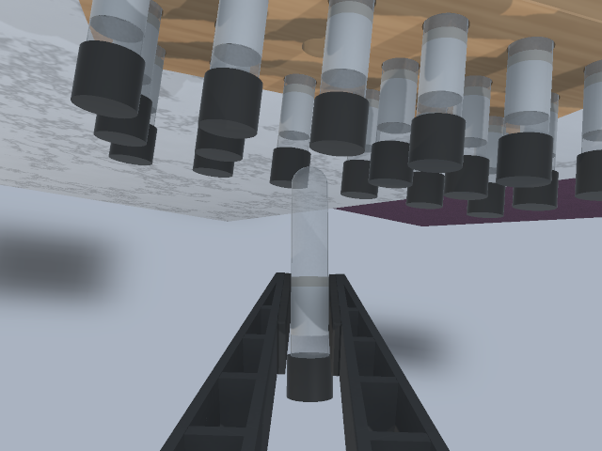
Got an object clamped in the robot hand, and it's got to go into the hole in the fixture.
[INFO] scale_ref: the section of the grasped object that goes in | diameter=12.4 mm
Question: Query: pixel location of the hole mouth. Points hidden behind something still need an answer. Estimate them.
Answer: (321, 48)
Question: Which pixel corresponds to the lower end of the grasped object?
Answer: (309, 167)
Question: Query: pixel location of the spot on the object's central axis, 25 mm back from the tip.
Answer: (309, 239)
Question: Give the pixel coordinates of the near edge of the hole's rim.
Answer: (322, 38)
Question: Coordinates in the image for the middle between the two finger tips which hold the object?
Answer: (309, 294)
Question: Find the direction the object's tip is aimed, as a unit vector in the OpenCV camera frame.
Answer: [0.00, -0.99, 0.13]
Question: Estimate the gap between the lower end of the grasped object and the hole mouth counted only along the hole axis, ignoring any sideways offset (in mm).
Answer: 39.6 mm
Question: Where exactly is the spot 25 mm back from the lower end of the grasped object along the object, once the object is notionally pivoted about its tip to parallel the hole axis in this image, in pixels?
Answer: (301, 239)
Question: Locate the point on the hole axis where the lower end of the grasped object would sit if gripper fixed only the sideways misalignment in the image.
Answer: (309, 162)
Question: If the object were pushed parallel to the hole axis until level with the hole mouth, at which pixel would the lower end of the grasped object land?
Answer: (321, 58)
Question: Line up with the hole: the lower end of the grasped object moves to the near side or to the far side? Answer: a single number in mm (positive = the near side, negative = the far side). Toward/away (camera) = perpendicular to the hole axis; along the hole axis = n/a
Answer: 6.9
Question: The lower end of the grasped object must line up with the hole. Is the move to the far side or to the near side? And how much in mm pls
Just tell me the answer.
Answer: Near side, 6.9 mm
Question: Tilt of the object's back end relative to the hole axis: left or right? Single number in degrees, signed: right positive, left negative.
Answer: 6
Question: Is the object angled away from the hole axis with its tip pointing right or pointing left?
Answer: Left
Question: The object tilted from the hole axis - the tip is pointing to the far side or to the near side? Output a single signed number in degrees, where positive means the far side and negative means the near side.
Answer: 1
